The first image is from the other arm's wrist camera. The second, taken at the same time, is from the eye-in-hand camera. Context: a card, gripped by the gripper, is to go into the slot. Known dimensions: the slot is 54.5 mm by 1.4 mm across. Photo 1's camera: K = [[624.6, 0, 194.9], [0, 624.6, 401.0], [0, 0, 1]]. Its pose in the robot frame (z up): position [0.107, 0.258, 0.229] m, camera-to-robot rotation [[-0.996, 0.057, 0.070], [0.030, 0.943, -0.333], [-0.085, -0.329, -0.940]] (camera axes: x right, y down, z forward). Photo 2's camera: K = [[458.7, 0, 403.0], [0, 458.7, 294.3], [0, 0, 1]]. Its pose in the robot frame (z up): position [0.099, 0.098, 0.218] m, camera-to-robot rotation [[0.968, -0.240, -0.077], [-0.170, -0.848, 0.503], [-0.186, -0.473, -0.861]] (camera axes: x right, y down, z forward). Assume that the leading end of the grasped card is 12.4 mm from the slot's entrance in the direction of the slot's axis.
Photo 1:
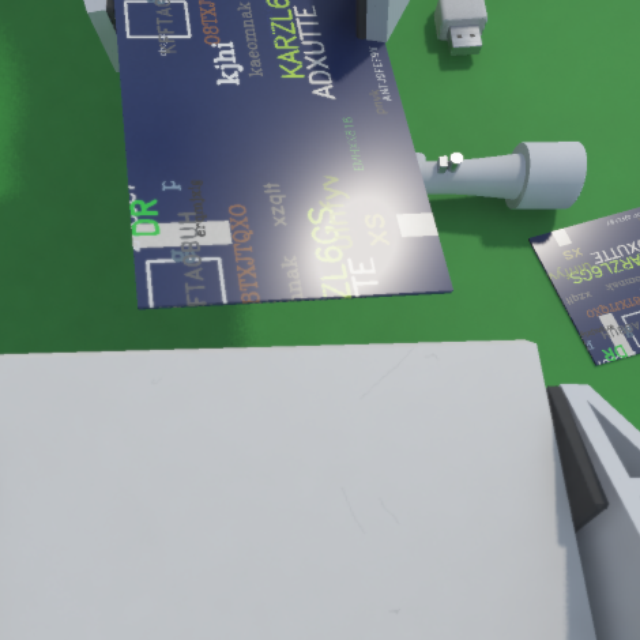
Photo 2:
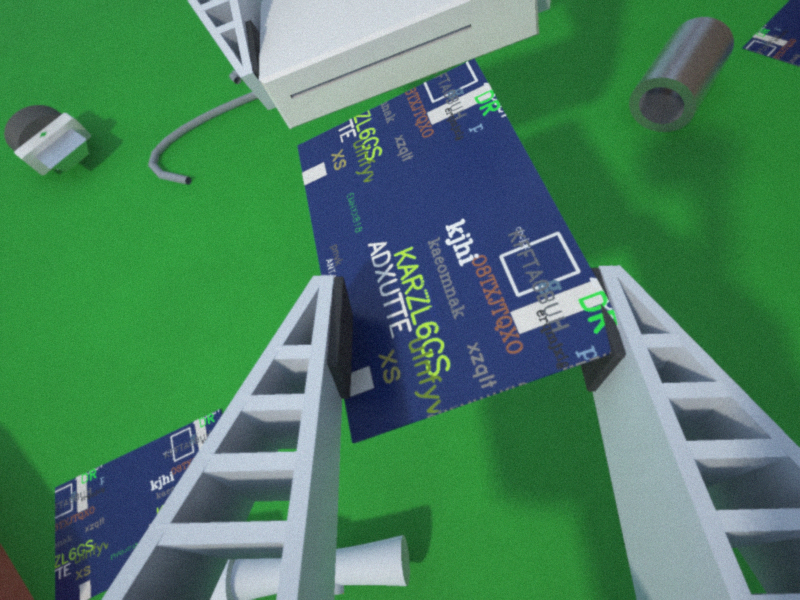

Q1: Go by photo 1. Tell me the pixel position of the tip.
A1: [299, 300]
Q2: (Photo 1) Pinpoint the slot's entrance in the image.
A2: [298, 361]
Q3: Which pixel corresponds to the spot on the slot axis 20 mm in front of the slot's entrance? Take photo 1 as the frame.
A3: [288, 246]
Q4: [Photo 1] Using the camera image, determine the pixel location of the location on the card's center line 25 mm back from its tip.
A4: [277, 179]
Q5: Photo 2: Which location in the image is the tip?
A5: [382, 104]
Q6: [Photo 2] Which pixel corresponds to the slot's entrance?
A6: [378, 63]
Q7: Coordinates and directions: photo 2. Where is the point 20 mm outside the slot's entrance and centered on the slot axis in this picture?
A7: [388, 105]
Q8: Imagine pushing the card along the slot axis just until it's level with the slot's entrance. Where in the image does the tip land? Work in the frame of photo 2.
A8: [377, 79]
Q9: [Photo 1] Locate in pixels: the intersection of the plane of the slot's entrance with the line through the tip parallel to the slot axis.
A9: [305, 370]
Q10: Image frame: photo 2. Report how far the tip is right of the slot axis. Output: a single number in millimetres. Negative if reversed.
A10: -1
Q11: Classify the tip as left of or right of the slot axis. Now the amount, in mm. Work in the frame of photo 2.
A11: 1 mm left
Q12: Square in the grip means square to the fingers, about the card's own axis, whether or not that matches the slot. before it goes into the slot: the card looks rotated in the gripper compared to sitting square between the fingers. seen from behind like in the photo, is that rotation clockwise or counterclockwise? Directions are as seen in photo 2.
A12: counterclockwise
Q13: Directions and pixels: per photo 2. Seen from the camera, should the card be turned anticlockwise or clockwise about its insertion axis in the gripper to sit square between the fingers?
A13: Clockwise
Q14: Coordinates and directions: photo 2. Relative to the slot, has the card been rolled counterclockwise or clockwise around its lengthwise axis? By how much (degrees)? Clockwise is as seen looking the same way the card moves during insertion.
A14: 4 deg counterclockwise
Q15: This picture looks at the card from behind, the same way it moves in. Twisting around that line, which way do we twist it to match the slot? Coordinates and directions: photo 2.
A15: Clockwise.
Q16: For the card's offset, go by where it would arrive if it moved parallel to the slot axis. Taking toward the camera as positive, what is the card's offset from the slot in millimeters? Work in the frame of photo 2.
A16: -5 mm
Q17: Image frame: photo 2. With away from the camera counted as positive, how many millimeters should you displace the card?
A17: -5 mm
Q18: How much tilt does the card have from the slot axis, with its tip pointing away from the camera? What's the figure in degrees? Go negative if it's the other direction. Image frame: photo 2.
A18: -3
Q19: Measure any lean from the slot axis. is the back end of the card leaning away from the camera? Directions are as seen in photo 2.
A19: yes
